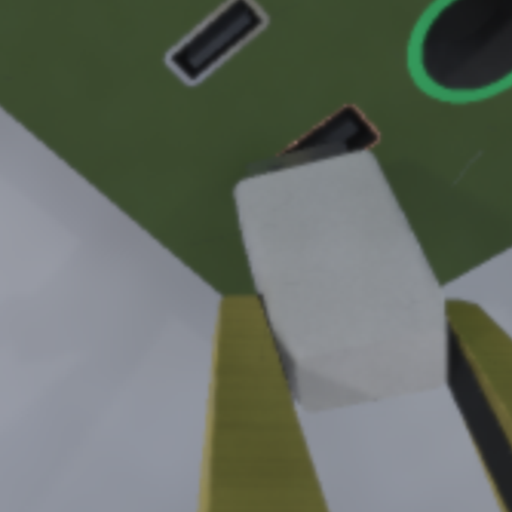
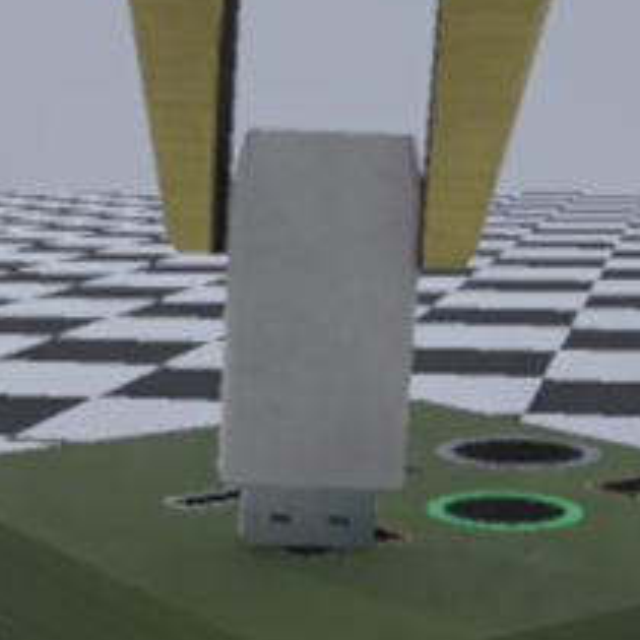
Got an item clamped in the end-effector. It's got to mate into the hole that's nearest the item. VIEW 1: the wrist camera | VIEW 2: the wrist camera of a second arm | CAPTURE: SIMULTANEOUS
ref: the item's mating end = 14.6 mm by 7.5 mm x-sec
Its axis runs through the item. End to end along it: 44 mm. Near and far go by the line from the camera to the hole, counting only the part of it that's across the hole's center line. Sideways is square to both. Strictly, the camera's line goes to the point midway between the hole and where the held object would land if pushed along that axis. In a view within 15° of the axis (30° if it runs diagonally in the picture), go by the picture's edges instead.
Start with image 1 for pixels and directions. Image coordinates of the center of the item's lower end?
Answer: (296, 171)
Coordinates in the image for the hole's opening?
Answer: (321, 152)
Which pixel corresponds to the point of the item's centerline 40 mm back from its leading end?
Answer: (363, 351)
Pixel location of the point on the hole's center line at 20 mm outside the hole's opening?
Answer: (346, 234)
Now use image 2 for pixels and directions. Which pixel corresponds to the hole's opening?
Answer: (337, 539)
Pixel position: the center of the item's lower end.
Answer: (305, 539)
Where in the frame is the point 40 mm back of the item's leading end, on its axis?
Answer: (326, 169)
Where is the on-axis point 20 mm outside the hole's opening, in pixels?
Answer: (340, 363)
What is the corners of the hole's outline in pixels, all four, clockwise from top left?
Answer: (263, 541), (369, 523), (412, 537), (303, 557)
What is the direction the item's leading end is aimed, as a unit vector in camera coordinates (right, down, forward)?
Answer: [-0.03, 0.96, 0.29]
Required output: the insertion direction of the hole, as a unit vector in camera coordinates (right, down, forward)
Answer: [0.01, 0.95, 0.32]
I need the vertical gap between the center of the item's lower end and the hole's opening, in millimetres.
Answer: 0.6 mm
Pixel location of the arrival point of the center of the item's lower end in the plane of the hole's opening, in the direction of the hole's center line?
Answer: (304, 544)
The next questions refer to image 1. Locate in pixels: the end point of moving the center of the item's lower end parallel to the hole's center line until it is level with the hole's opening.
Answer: (295, 169)
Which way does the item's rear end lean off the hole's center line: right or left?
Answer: Right
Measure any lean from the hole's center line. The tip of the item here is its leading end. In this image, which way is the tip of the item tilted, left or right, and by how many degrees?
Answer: Left, 3 degrees
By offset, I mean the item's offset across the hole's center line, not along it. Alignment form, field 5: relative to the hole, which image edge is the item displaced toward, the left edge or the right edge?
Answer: Left edge
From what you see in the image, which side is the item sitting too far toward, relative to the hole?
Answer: The left
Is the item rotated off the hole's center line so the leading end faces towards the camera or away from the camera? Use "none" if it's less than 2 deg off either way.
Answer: none
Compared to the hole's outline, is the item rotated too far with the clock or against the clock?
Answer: with
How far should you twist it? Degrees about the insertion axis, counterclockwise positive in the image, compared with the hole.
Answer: +29
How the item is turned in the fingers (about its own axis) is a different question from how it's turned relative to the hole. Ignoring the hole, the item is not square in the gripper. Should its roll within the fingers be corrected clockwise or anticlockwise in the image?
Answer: Clockwise
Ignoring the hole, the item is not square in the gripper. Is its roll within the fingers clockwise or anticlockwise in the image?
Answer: Anticlockwise
